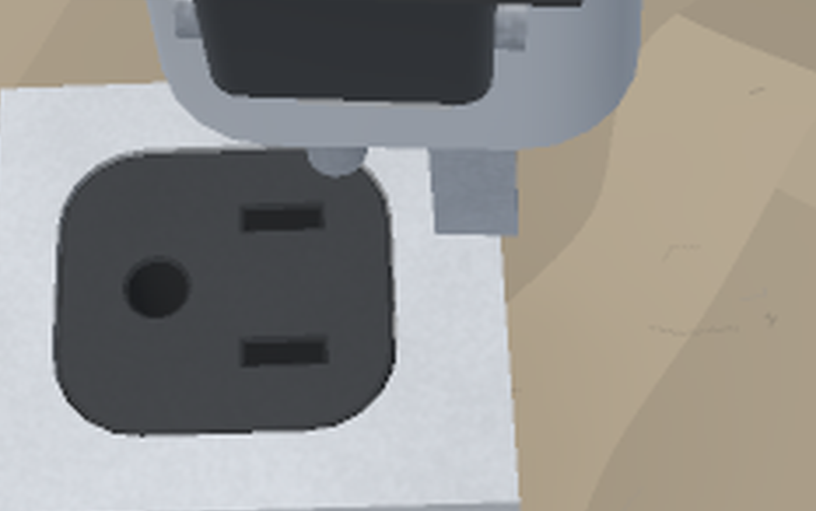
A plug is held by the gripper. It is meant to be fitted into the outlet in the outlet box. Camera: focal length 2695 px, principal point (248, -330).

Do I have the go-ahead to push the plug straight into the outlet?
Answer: Not yet. Turn the plug 4 degrees counterclockwise, as seen from its top. Shift the plug 16.5 mm left and 4.4 mm away from the camera. Then guide it straight in.
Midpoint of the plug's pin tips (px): (412, 153)
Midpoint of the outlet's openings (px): (224, 284)
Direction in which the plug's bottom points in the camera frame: [0.09, 0.63, 0.77]
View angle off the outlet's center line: 27 degrees
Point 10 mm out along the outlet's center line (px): (215, 230)

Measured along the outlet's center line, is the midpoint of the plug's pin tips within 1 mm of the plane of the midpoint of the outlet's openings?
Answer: No
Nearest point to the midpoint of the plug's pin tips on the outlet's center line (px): (199, 124)
